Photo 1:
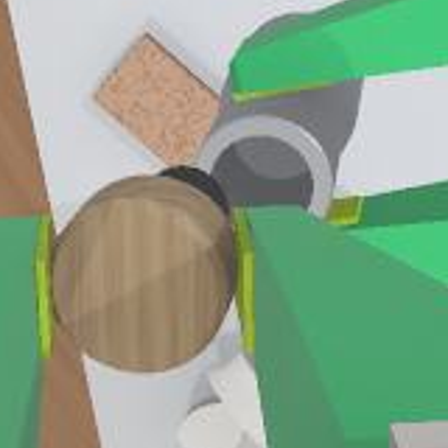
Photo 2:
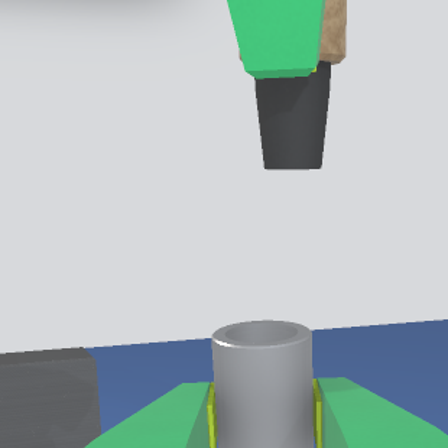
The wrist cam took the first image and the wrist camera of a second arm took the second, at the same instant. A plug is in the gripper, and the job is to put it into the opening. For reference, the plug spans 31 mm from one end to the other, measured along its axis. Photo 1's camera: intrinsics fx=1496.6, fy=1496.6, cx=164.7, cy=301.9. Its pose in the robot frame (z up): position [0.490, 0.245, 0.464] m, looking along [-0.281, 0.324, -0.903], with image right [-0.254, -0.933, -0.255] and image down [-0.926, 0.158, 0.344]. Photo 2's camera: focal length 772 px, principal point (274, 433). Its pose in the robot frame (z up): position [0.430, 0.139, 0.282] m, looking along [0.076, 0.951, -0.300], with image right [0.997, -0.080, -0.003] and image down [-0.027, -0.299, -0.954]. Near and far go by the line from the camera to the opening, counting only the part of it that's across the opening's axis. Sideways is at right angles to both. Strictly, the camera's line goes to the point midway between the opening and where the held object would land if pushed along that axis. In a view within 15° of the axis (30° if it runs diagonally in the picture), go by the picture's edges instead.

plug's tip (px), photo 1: (184, 209)
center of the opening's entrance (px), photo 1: (261, 186)
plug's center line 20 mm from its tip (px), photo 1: (153, 259)
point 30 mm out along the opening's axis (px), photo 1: (237, 253)
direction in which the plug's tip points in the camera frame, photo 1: [0.19, -0.35, 0.92]
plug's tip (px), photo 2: (292, 168)
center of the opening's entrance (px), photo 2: (261, 332)
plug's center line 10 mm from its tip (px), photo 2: (292, 115)
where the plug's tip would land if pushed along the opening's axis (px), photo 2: (296, 325)
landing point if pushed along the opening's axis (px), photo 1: (217, 142)
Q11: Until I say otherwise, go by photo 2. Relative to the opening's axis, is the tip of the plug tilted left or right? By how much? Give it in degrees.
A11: 1 deg left
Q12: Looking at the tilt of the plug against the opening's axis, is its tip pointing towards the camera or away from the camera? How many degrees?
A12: 2 deg towards
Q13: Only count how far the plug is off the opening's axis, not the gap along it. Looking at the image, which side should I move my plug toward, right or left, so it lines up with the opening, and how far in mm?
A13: Left, 8 mm
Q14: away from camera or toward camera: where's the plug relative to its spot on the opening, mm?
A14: away from camera, 5 mm
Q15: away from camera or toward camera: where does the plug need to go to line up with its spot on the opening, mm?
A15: toward camera, 5 mm
